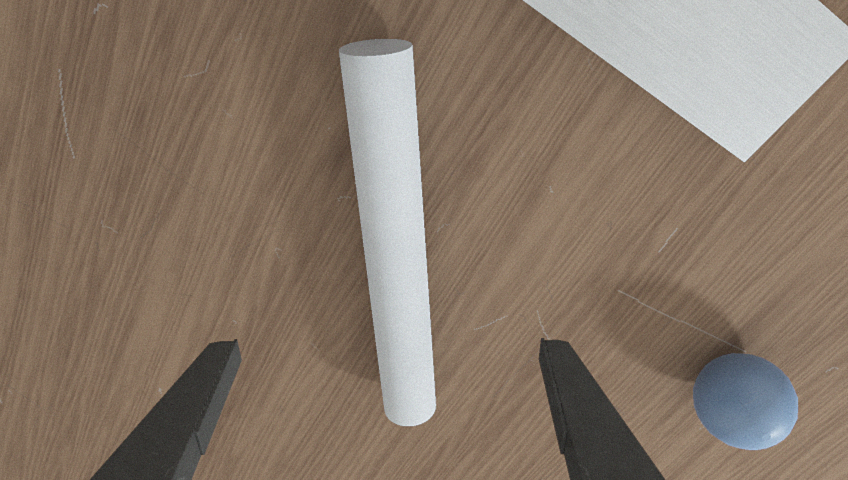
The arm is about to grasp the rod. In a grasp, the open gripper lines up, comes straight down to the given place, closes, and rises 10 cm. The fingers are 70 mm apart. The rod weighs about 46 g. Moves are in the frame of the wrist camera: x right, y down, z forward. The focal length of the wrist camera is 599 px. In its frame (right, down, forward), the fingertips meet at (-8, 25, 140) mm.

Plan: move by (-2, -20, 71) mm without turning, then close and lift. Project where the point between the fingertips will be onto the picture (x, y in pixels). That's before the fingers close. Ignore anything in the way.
(394, 254)

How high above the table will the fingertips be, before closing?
9 mm

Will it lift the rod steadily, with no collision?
Yes

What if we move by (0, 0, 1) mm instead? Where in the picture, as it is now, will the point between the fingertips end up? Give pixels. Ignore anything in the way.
(388, 350)

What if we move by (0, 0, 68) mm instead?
(400, 313)

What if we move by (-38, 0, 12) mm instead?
(240, 340)

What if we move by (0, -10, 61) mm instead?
(399, 286)

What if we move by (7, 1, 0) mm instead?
(419, 352)

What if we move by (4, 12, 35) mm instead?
(408, 367)

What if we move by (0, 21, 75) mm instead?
(401, 369)
